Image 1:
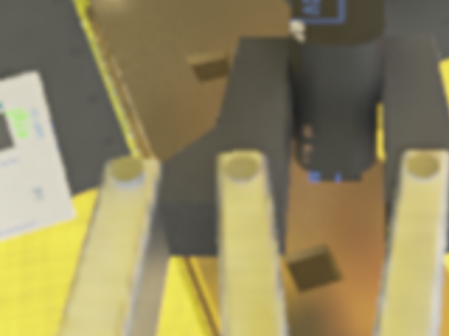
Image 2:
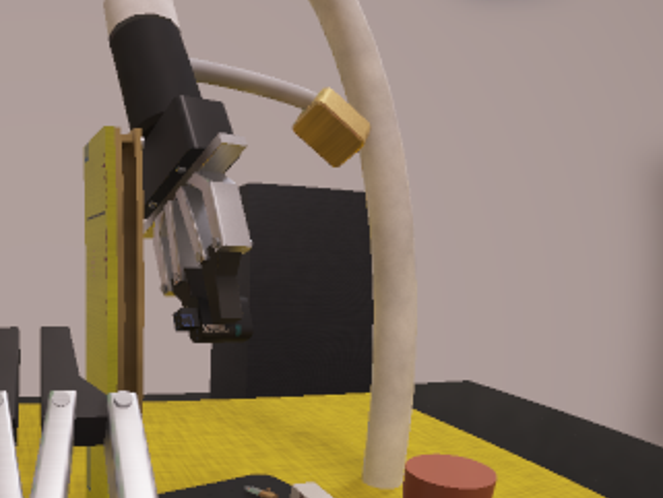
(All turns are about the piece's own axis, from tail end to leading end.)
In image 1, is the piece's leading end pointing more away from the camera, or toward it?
away
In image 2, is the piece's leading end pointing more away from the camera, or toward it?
toward
